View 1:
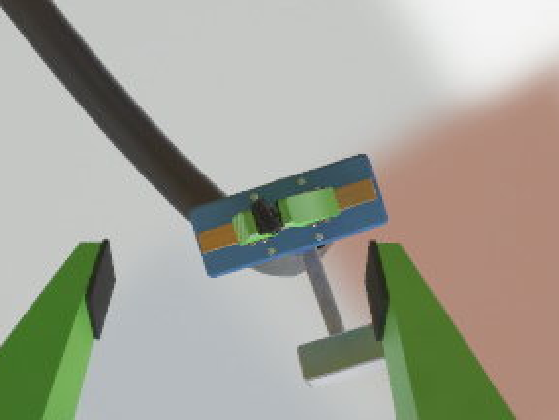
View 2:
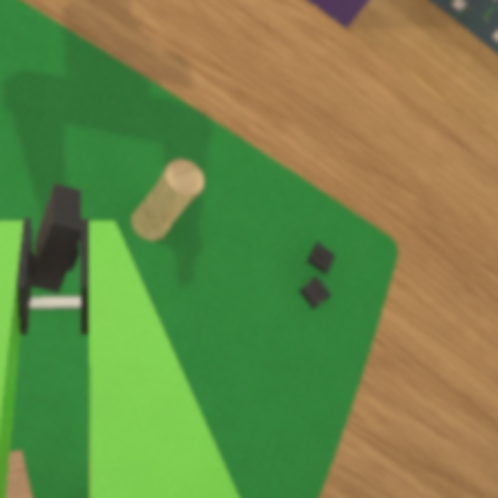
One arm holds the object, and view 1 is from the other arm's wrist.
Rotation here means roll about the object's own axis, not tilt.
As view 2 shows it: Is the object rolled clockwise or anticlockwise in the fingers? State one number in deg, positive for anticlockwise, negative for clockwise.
-18
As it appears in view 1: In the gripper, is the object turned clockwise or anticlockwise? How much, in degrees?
Anticlockwise, 18°
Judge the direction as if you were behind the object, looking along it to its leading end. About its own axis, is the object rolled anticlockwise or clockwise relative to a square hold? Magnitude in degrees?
Clockwise, 18°
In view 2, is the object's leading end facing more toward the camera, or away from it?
Away
